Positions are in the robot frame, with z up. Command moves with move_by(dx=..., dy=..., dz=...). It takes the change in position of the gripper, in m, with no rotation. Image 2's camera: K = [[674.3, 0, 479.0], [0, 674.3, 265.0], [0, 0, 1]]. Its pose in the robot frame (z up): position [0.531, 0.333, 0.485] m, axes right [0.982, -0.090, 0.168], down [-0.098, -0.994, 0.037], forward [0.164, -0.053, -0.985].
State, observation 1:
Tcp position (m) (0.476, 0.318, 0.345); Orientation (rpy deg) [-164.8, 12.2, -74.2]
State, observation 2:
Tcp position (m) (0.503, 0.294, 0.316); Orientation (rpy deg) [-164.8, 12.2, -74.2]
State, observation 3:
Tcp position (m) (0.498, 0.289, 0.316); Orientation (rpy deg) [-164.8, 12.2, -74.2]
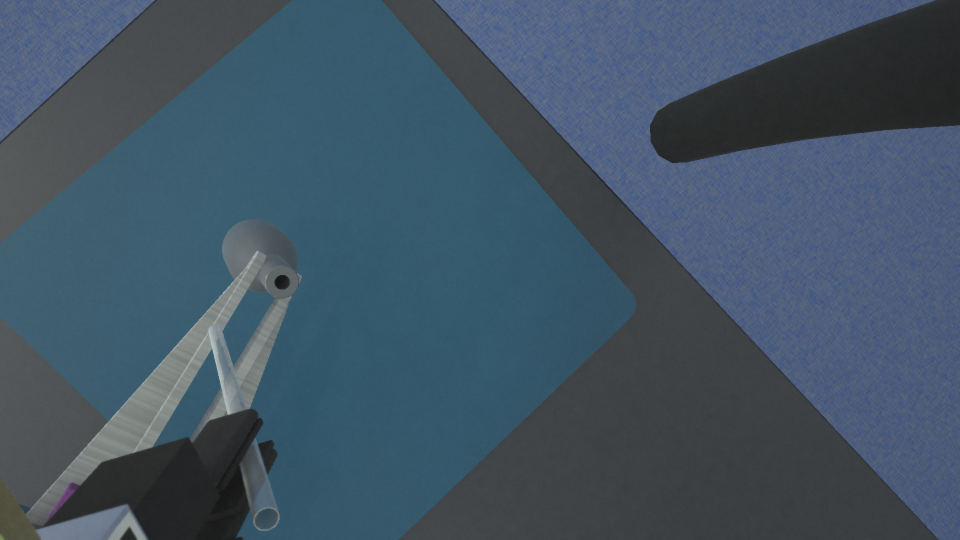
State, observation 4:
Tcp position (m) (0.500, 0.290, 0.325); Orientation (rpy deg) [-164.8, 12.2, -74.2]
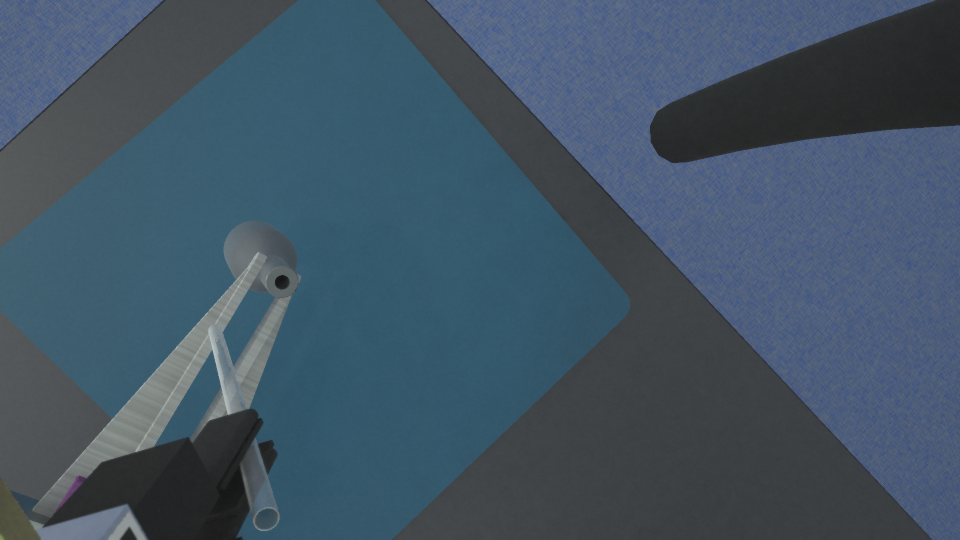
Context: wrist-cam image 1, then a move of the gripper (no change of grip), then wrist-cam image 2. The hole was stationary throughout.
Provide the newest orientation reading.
[-164.8, 12.2, -74.2]
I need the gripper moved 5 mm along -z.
move_by(dx=0.000, dy=0.000, dz=-0.005)
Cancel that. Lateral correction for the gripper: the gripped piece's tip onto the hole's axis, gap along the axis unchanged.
move_by(dx=0.026, dy=0.013, dz=-0.005)
